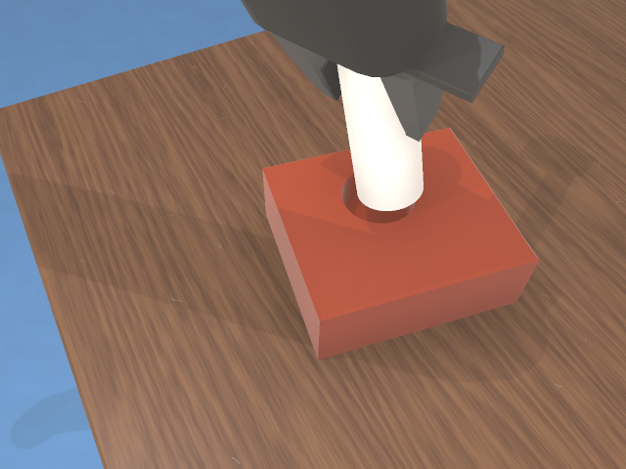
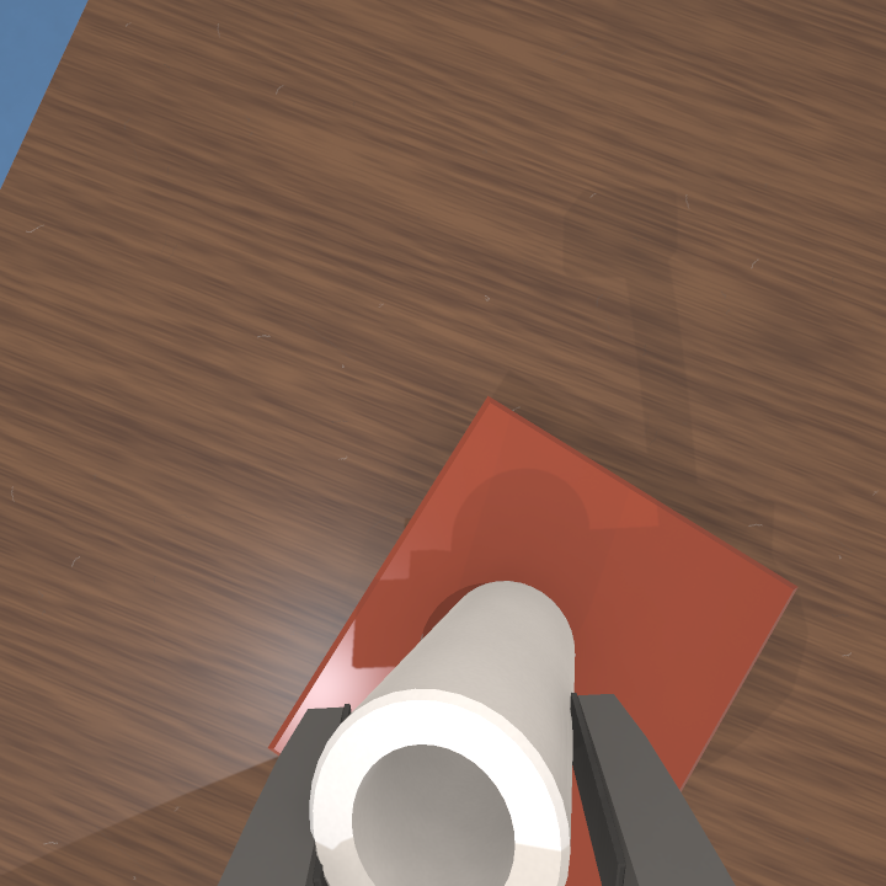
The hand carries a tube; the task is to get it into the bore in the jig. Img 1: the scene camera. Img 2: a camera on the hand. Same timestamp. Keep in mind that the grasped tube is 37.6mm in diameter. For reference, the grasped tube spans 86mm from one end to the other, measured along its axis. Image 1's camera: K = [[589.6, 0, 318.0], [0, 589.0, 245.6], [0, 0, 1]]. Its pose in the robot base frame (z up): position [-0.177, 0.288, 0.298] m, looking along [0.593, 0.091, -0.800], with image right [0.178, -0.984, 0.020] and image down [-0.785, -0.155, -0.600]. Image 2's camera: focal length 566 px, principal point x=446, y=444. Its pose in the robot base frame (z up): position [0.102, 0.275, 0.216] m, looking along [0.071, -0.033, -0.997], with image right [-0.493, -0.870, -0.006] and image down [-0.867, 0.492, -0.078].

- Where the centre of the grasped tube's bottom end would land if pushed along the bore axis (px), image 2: x=505, y=642
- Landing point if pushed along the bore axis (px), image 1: x=388, y=194
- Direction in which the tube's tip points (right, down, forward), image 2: [0.23, 0.06, 0.97]
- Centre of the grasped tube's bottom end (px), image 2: x=507, y=647
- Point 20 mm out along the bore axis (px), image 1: x=382, y=170
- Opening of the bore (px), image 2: x=490, y=655

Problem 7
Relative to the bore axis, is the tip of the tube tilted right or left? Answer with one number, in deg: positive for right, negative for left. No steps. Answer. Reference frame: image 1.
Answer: +12

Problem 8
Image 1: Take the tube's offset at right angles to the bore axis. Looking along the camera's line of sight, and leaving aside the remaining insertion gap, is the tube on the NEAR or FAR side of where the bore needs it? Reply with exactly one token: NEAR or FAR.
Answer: FAR

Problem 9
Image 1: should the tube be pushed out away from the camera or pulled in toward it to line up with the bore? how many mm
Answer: pulled in toward the camera, 1 mm

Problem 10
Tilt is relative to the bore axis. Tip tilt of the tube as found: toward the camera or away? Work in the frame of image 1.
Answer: As found, the tip is tilted 5° toward the camera.

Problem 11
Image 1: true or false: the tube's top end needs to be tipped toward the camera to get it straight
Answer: true
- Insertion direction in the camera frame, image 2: [0.01, 0.08, 1.00]
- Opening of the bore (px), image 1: x=378, y=194
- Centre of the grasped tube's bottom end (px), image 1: x=389, y=188
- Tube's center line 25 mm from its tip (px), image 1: x=386, y=153
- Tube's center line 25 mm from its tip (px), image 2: x=495, y=677

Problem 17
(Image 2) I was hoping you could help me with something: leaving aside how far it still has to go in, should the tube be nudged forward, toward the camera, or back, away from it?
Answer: back
